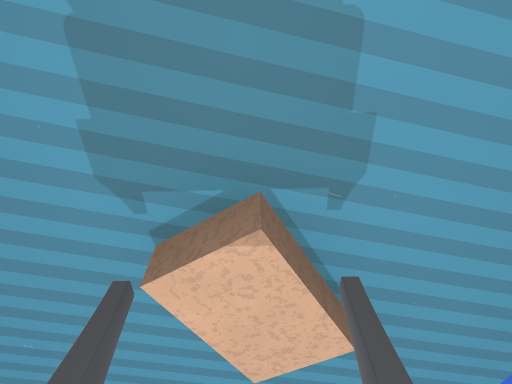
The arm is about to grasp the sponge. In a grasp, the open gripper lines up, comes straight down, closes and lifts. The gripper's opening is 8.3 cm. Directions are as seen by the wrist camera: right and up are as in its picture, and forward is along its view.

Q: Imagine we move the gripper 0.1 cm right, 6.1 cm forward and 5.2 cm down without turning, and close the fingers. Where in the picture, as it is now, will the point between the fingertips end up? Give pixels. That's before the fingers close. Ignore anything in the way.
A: [244, 343]

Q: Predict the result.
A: A finger hits the sponge on the way in.

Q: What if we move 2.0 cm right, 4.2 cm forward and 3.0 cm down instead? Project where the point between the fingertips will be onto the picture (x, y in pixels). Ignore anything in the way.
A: [279, 320]

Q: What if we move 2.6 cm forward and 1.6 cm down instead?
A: [239, 302]

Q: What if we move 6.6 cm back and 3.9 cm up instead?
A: [214, 180]

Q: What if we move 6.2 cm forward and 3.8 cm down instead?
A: [242, 318]

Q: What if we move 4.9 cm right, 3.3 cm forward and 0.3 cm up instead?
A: [338, 259]
